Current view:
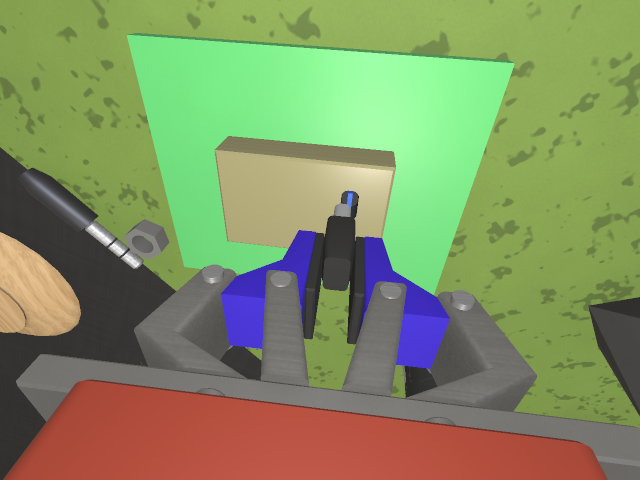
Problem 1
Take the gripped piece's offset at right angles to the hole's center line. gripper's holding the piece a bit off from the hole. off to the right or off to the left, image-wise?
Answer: to the left
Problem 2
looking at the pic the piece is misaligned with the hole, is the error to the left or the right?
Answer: to the left
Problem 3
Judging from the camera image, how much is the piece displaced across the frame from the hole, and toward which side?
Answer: 2 mm toward the left
